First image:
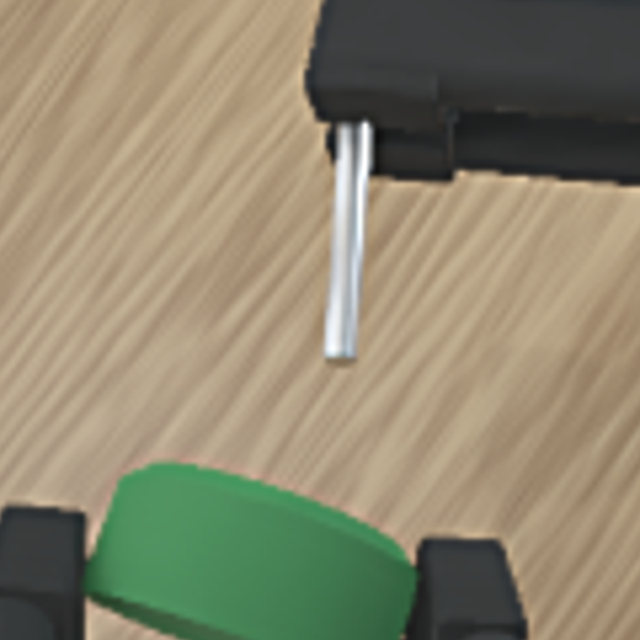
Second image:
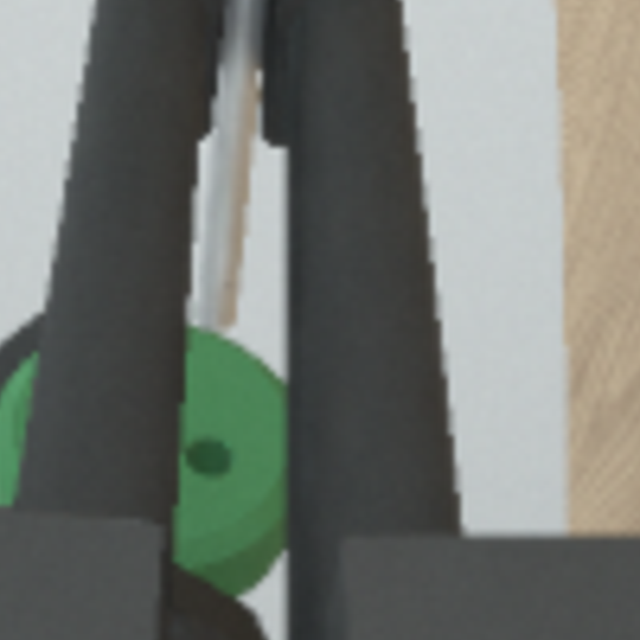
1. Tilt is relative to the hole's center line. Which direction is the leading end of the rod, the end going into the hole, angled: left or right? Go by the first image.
right
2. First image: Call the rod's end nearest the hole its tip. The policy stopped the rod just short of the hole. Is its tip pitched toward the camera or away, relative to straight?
Its tip is pitched toward the camera.
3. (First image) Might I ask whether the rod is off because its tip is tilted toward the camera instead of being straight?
Yes
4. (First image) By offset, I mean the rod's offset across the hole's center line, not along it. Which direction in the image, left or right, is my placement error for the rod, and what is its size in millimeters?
Left, 3.7 mm
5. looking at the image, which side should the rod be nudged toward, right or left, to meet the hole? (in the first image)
right
